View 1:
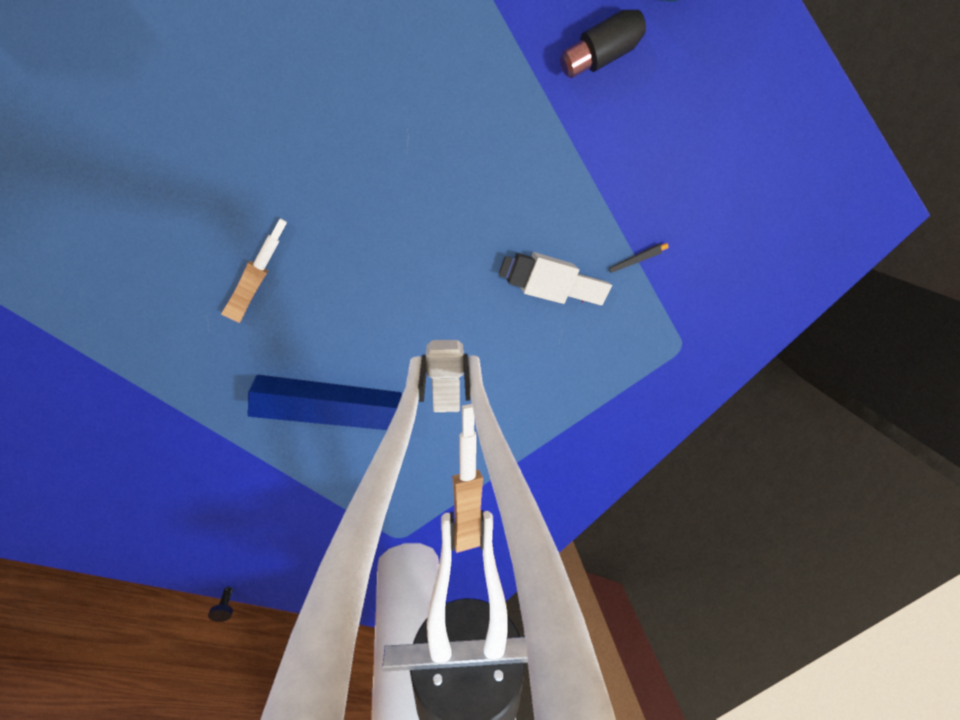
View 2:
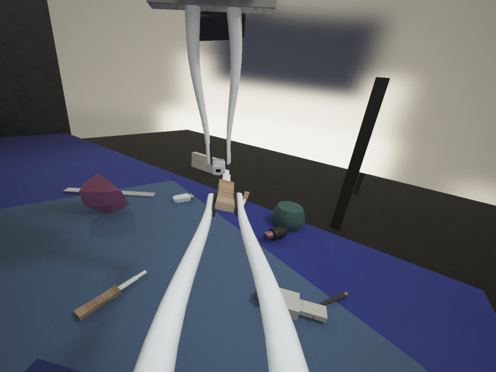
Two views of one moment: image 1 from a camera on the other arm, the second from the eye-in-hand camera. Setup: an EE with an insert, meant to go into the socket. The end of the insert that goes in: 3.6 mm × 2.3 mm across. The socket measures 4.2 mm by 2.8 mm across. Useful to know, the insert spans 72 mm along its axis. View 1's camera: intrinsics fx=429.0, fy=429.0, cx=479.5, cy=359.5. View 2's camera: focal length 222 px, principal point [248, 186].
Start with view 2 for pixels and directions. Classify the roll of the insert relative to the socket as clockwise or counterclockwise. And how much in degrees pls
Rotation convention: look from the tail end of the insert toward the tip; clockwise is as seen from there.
Unclear from this view: probably between 37° clockwise and 2° counterclockwise. I'd look again from closer, or from another side.
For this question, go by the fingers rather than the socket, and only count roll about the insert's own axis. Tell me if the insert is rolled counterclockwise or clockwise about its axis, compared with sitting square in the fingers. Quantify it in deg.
Can't tell exactly from this view: somewhere between 44° clockwise and 4° clockwise. A closer look or another angle would help.
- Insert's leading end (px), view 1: [468, 406]
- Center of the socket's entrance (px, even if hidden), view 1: [446, 406]
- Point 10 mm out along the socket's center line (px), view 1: [447, 429]
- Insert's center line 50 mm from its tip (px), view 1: [467, 507]
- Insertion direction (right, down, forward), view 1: [0.01, -0.88, -0.47]
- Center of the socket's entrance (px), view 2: [218, 170]
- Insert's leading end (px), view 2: [226, 170]
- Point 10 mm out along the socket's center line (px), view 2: [217, 174]
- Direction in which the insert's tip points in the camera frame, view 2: [-0.07, -0.34, 0.94]
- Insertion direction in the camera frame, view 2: [-0.08, -0.34, 0.94]
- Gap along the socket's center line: 0.6 mm
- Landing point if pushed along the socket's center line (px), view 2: [226, 170]
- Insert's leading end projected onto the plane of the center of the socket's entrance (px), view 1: [468, 405]
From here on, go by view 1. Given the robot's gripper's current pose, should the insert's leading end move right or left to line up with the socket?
Left
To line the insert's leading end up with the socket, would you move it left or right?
Left
